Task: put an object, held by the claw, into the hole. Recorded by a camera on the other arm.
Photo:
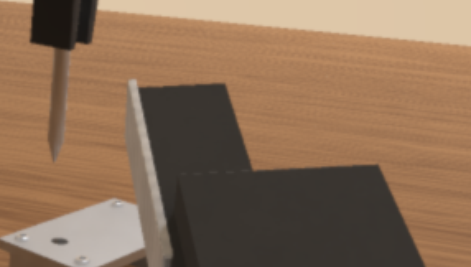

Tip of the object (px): (54, 162)
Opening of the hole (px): (59, 241)
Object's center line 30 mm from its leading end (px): (60, 73)
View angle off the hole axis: 69 degrees
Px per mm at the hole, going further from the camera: 1.1
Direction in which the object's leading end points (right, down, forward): [-0.05, 0.94, 0.32]
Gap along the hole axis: 26.1 mm
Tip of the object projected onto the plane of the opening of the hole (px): (49, 240)
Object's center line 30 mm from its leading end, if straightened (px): (59, 68)
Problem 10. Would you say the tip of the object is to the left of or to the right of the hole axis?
Left
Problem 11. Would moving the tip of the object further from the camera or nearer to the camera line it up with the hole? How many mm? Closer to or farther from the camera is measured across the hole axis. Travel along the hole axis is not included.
Further, 0.3 mm
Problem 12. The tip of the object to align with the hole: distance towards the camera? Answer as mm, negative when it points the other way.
-0.3
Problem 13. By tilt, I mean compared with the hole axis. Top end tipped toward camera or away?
toward
